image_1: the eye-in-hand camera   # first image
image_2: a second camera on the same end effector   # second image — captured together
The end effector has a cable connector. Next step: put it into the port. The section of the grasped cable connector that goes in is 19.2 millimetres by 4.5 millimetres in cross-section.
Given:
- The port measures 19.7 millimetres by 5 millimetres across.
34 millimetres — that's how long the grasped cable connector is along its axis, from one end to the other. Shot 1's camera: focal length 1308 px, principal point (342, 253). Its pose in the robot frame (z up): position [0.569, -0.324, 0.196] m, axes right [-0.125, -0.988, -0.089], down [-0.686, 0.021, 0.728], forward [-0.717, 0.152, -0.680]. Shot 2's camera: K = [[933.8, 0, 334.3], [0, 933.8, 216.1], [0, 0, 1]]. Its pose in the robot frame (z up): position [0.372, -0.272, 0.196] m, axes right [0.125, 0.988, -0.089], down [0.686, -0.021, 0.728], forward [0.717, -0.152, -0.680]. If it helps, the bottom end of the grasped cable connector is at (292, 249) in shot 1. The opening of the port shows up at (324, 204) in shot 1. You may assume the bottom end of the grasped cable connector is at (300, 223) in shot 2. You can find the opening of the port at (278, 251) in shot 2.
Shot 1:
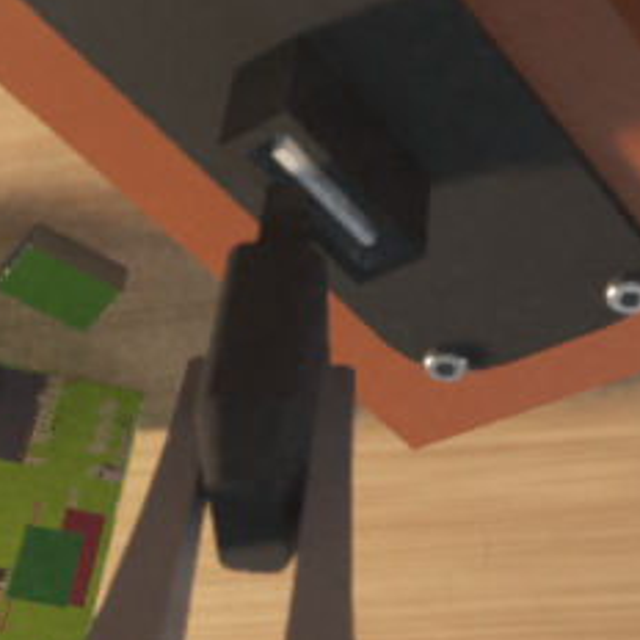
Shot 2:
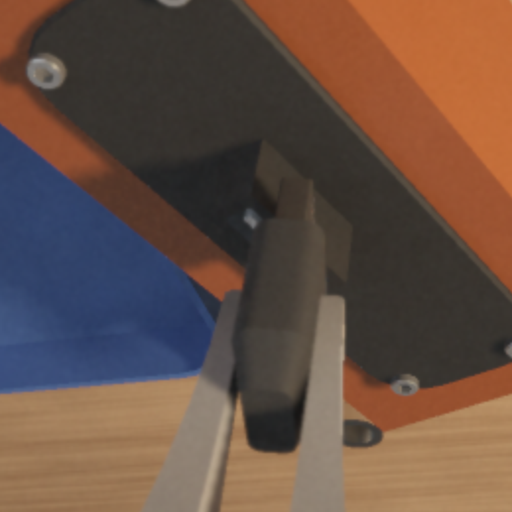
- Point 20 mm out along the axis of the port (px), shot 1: (303, 359)
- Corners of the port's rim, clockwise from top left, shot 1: (243, 152), (283, 132), (401, 252), (362, 269)
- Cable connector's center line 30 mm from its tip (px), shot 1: (253, 493)
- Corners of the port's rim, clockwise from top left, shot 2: (224, 219), (249, 207), (330, 280), (305, 290)
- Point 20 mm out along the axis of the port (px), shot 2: (260, 358)
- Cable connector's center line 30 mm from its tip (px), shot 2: (272, 396)
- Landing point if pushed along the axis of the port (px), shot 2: (300, 222)
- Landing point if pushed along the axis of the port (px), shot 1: (292, 248)
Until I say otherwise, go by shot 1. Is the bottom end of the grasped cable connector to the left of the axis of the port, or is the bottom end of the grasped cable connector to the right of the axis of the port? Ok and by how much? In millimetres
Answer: Left, 2.6 mm
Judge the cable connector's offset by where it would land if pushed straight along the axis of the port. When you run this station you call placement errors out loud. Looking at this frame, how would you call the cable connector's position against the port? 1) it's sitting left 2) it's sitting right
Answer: 1
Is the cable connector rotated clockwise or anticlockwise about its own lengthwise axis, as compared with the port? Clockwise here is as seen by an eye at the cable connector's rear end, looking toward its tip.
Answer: Clockwise
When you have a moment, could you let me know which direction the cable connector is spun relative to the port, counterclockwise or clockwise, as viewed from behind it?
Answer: Clockwise
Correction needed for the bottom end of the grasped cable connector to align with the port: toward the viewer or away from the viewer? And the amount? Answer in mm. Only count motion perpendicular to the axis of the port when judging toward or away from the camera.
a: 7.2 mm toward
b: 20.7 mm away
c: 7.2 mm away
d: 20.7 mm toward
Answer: a
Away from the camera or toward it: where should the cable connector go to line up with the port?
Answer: Toward it
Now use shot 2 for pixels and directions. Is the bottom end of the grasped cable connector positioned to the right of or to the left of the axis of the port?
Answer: Right
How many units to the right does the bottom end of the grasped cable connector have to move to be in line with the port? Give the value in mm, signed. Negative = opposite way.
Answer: -2.5
